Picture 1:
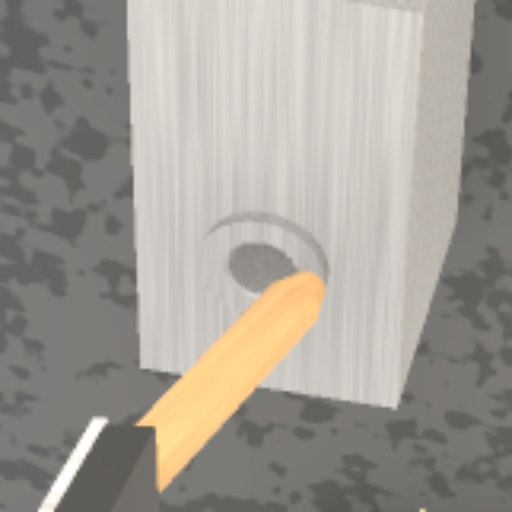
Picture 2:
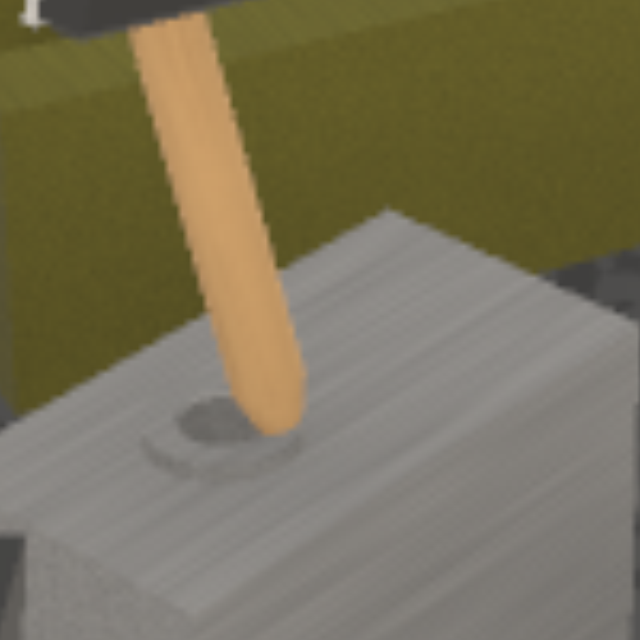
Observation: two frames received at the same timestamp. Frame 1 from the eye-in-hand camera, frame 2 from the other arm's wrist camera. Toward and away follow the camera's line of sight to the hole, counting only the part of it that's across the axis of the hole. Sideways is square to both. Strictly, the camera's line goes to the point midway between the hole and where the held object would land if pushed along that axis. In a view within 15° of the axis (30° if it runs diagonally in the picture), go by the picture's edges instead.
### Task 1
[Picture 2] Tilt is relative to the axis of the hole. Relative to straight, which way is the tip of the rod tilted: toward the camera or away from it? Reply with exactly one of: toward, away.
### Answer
toward
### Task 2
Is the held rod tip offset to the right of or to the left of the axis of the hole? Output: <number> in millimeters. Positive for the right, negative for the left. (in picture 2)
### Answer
3
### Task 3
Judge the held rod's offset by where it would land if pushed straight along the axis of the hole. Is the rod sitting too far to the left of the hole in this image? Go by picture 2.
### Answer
No
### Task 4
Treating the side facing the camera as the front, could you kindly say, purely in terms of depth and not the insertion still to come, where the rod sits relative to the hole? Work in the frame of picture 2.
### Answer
In front of it
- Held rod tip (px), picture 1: (311, 284)
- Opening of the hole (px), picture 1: (261, 271)
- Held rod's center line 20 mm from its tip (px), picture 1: (164, 440)
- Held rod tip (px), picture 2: (280, 424)
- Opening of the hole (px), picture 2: (223, 417)
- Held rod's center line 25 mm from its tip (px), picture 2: (175, 52)
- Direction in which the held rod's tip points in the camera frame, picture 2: [0.21, 0.93, 0.29]
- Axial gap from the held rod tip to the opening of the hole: 1 mm
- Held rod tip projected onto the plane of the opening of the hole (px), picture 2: (280, 440)
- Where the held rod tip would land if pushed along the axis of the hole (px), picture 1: (314, 275)
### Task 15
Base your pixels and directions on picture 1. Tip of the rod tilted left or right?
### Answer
Right
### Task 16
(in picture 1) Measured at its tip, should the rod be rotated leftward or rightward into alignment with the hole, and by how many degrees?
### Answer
Leftward, 16°
